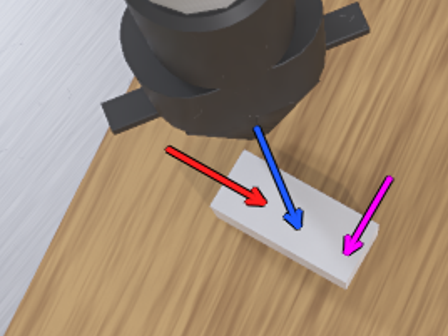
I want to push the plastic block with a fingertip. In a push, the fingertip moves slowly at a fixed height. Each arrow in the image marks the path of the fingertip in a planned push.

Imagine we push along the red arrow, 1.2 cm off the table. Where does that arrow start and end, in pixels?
From (168, 149) to (262, 202)

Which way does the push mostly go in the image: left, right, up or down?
right

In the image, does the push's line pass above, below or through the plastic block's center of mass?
Through it

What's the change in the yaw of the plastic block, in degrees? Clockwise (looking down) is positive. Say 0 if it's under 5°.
0
